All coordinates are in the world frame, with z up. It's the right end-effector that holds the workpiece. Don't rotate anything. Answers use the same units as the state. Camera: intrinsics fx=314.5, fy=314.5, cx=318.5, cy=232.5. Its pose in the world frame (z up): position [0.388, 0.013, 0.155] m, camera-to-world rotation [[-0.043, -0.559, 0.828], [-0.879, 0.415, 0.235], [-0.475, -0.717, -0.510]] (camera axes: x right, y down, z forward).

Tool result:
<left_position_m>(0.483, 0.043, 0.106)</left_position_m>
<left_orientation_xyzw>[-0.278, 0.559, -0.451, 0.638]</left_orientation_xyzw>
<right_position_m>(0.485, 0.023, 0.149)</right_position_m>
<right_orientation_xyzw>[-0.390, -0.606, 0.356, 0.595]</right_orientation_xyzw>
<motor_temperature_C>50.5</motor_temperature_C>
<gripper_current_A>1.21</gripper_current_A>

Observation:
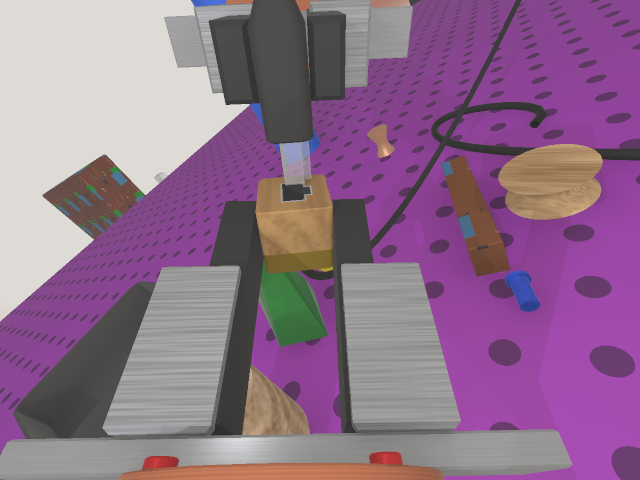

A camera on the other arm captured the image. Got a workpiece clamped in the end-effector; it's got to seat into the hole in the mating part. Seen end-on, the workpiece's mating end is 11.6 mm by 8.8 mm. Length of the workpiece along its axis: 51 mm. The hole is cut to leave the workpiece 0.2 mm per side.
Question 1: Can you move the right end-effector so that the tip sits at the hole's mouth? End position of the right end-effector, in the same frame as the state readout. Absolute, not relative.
(0.476, 0.024, 0.149)
